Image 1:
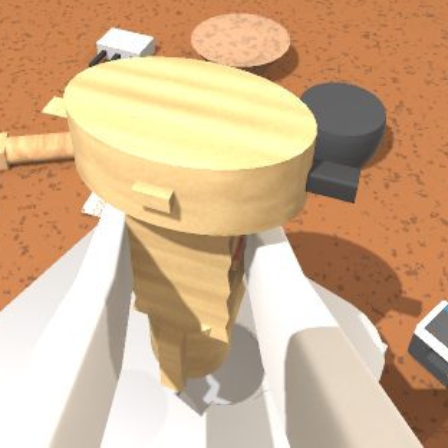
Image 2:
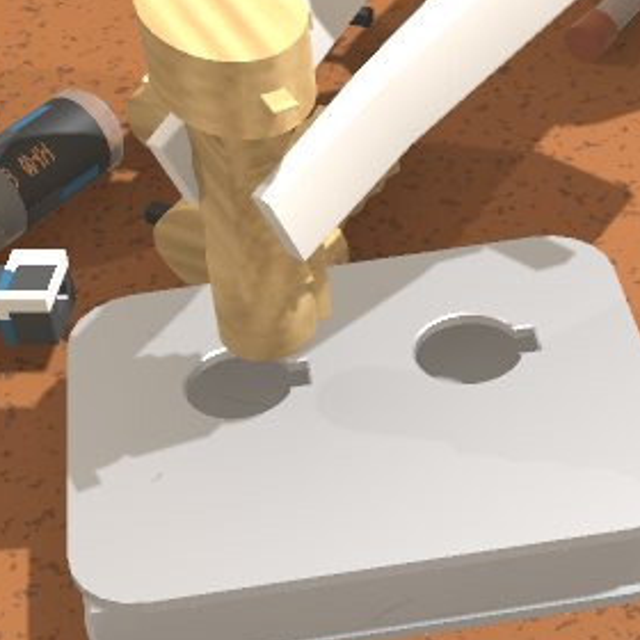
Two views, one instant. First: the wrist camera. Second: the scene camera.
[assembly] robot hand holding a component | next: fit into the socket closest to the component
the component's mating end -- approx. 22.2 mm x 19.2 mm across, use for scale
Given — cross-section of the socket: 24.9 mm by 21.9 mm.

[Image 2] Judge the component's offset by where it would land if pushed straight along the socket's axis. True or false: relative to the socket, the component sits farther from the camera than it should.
False

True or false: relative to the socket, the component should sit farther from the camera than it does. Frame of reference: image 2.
True

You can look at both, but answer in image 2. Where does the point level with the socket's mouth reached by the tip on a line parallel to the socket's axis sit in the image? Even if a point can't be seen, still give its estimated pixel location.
(277, 388)

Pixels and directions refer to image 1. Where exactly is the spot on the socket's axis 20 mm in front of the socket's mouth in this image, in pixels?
(223, 315)

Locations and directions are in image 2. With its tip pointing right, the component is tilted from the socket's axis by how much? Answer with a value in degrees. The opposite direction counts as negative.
0

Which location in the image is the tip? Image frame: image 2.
(268, 331)

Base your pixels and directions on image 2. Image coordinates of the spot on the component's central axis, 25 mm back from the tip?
(252, 227)

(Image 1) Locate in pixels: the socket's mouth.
(221, 358)

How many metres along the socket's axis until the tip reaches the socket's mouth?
0.0149 m

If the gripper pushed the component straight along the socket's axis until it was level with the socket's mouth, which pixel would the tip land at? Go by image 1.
(191, 371)

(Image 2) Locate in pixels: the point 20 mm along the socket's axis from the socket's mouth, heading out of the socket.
(226, 303)

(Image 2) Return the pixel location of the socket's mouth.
(239, 380)

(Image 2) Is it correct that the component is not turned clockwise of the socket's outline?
Yes

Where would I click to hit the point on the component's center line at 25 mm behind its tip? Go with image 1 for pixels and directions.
(189, 277)

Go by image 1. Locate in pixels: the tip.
(191, 339)

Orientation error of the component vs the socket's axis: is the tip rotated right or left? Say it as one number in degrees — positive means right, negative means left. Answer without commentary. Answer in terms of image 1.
0
